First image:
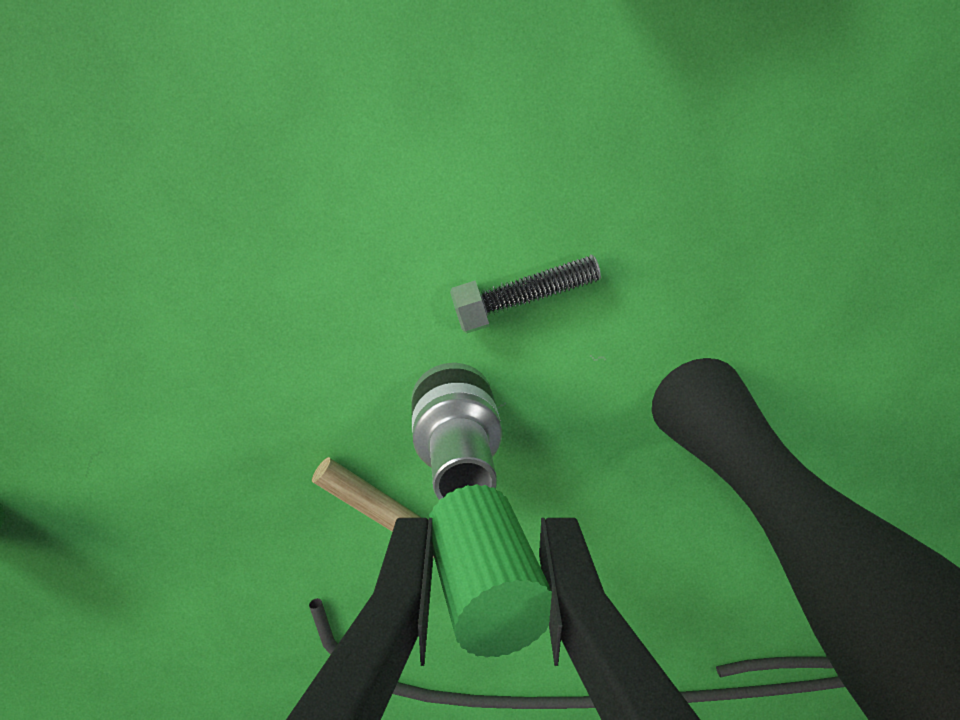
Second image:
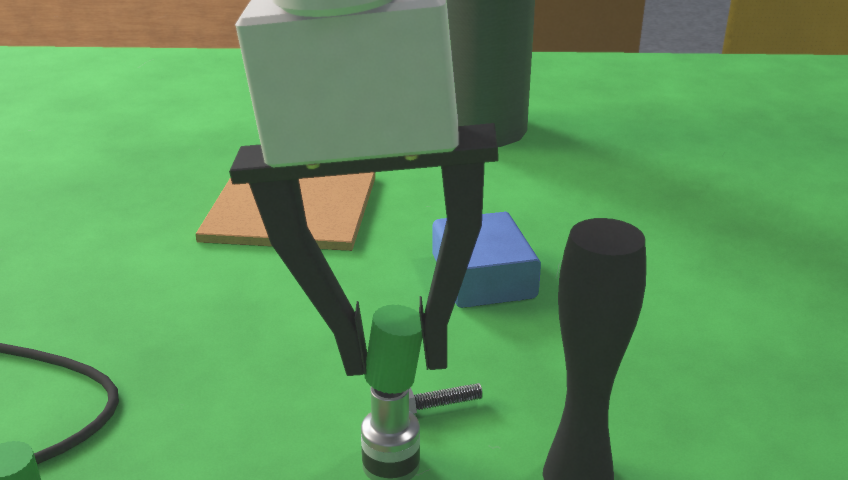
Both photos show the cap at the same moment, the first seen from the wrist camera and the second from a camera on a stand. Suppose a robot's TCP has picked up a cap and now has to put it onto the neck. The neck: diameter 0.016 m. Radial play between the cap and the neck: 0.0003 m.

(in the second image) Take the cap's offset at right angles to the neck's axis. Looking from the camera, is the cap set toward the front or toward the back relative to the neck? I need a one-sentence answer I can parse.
It is set toward the front.

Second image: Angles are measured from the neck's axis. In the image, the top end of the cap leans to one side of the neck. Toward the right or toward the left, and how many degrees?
Toward the right, 8°

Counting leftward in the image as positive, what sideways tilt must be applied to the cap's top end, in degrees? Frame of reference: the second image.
8°
